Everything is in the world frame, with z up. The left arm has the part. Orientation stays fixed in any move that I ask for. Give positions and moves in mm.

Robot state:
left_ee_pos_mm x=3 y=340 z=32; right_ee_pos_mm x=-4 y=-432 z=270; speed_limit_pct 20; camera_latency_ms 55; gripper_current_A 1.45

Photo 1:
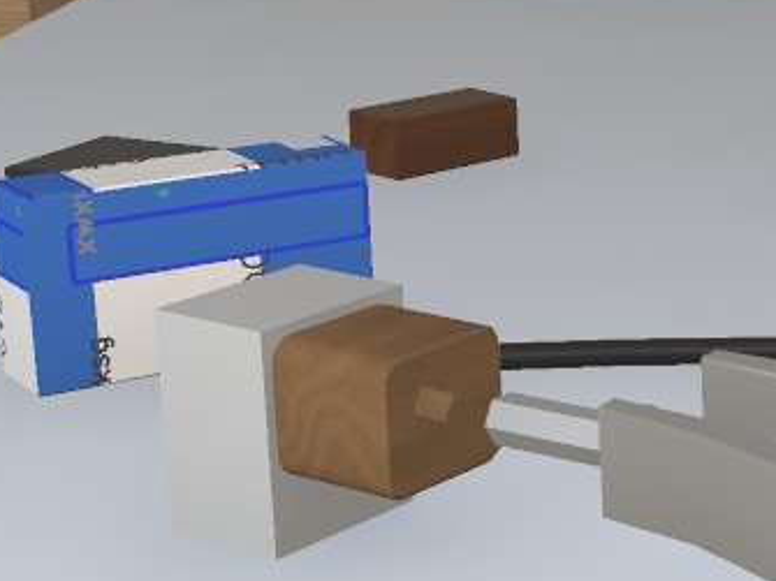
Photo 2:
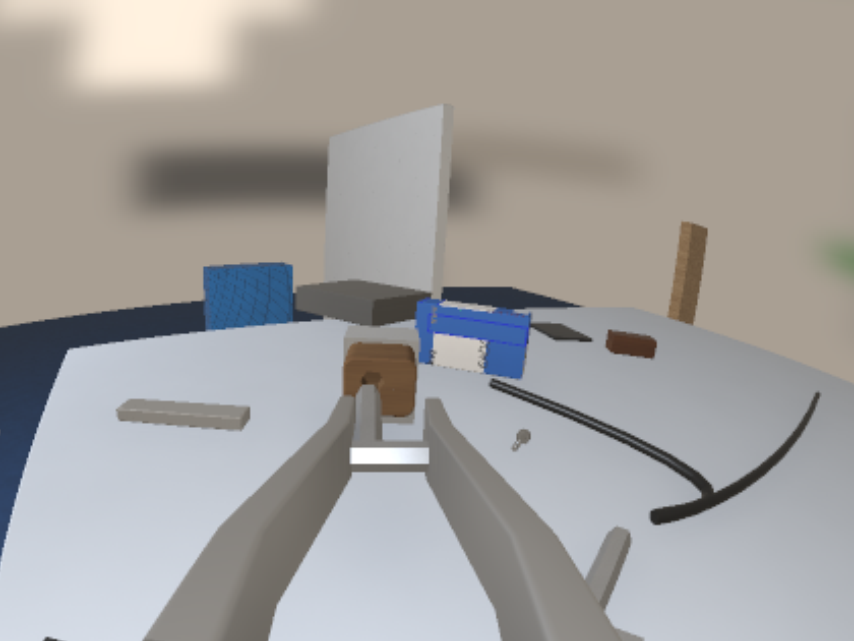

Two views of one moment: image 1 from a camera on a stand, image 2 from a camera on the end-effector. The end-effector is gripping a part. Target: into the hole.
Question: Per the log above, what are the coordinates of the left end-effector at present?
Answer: x=3 y=340 z=32
